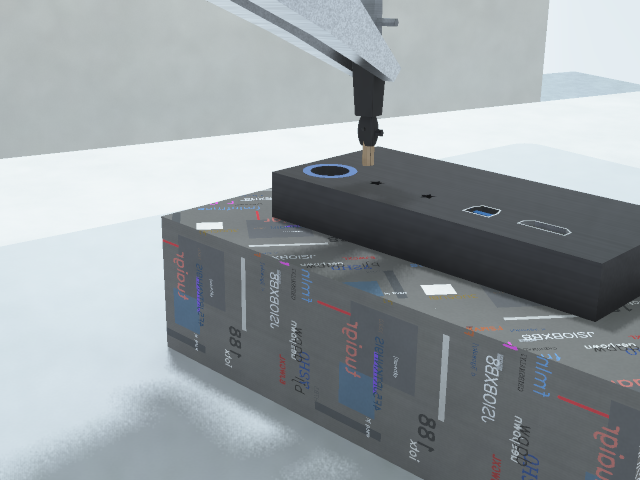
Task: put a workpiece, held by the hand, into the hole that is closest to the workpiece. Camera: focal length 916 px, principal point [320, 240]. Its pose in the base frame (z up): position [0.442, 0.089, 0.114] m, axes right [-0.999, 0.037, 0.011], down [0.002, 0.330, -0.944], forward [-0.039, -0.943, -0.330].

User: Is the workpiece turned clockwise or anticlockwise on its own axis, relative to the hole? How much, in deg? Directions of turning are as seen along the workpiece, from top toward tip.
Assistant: Can't tell exactly from this view: somewhere between 11° clockwise and 27° anticlockwise. A closer look or another angle would help.
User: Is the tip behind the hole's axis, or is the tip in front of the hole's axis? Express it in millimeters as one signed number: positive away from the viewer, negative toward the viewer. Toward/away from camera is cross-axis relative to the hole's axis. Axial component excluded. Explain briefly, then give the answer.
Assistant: Tip at [367, 165], hole at [376, 182]
Gap along the axis ≈ 5.4 mm
Pushed straight in, it lands at [367, 180]
Its miss has a component of 1.7 px away from the viewer
Scale that way ≈ 0.82 px/mm
Offset = 1.7 / 0.82 = 2.1 mm
Answer: 2.1
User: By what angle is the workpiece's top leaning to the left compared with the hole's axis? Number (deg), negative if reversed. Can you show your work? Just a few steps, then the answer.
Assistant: Tip at [367, 165]
50 mm back along its center line: [370, 8]
If it were straight, that would be at [372, 8]
The difference has a component of 1.9 px to the left
At about 3.2 px/mm, that's 1.9 / 3.2 = 0.6 mm
Its top leans asin(0.6 / 50) = 1° that way, so its tip points to the right
Answer: 1
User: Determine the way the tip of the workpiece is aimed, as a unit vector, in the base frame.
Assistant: [-0.01, 0.07, -1.00]
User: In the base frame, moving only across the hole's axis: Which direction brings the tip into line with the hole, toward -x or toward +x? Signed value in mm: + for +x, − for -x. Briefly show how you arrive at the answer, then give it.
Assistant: Move to the right ≈ 3.1 mm, along [-1.00, 0.10, 0.00]
Move away from the viewer ≈ -2.1 mm, along [-0.10, -1.00, 0.00]
x: 3.1 × -1.0 + -2.1 × -0.1 = -2.9 mm
Answer: -2.9
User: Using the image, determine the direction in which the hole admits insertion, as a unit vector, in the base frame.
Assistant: [0.00, 0.00, -1.00]
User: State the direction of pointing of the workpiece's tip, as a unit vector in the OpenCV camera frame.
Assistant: [0.00, 0.96, 0.27]
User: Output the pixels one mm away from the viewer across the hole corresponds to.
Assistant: 0.8
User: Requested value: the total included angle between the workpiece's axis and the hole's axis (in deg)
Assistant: 4°
